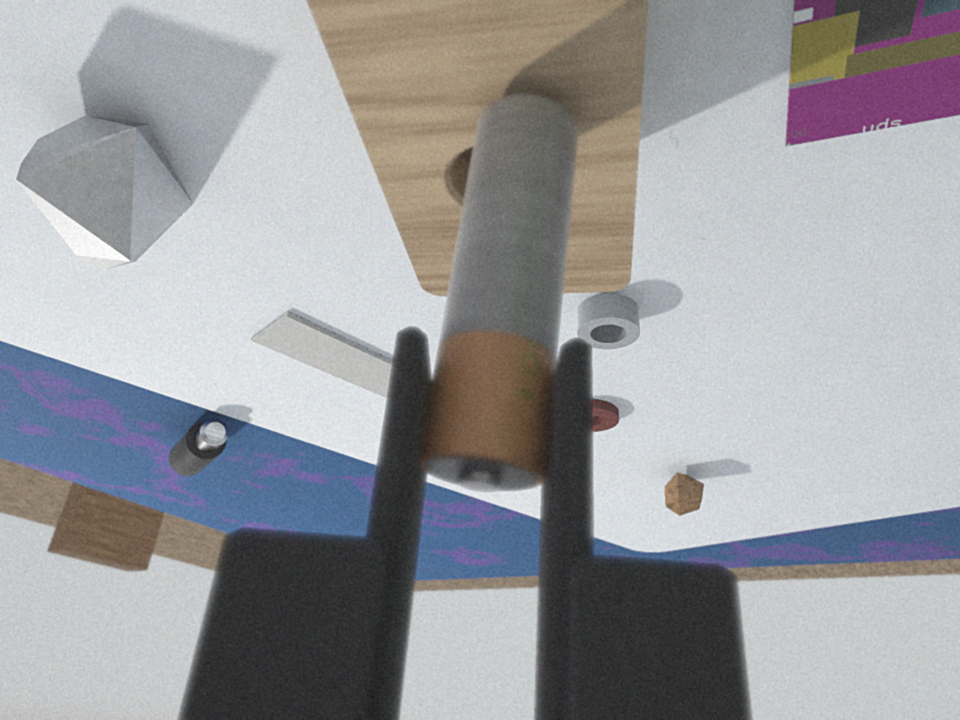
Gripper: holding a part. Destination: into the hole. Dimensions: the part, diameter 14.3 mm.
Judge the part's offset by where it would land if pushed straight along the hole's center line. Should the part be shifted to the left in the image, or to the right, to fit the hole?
It should be shifted to the left.
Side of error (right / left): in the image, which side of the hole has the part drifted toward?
Right
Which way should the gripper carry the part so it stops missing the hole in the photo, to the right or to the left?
It should carry it to the left.
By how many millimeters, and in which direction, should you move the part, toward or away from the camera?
13.2 mm away from the camera
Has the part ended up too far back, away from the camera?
No
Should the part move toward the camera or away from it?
away
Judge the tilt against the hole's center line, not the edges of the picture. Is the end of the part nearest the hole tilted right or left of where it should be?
right
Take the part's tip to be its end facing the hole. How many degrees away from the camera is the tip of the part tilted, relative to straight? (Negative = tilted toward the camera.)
-5°
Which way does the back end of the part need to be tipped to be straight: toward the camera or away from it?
The back end needs to be tipped toward the camera.
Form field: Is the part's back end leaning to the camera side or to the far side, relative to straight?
The back end leans 5° to the far side.
